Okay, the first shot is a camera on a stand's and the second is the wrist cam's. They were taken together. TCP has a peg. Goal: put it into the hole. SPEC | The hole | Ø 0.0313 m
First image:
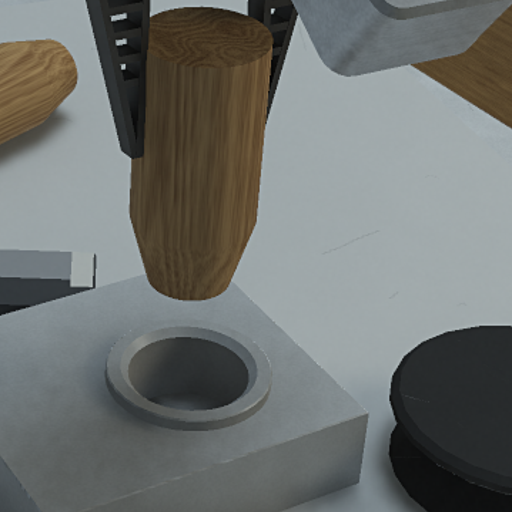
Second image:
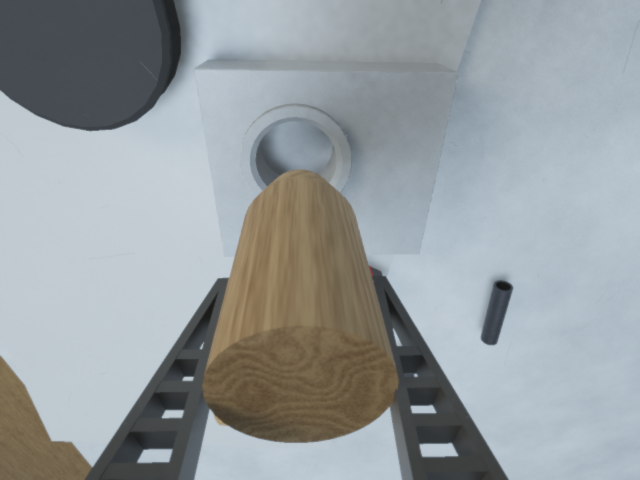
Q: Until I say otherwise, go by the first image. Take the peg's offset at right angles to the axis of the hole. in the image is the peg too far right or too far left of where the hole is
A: too far left

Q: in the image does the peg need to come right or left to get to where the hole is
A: right
